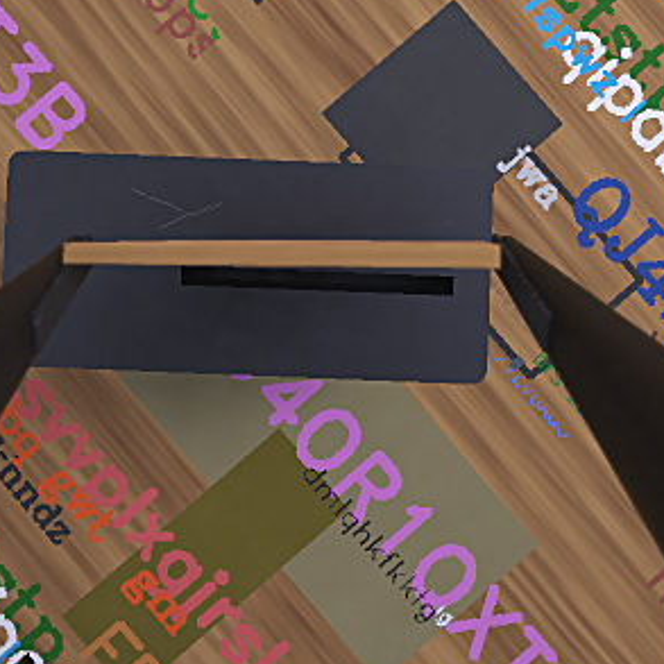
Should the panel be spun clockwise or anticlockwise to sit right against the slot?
clockwise
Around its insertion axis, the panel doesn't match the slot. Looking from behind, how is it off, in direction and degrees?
Counter-clockwise by 2°
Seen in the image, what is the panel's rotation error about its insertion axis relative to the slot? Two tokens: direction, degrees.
anticlockwise 2
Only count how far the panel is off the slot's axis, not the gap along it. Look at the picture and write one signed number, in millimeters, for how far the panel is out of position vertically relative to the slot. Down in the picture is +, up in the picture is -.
-8 mm
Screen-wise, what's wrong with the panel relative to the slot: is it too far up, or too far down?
It's too far up on the screen.
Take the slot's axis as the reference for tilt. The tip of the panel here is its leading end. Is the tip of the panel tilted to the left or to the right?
The tip is tilted to the right.
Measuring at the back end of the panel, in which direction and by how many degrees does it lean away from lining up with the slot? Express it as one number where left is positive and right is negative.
+11°
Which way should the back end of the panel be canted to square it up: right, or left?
It should be canted right.
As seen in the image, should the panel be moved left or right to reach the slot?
Left
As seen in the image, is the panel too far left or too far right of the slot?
Too far right
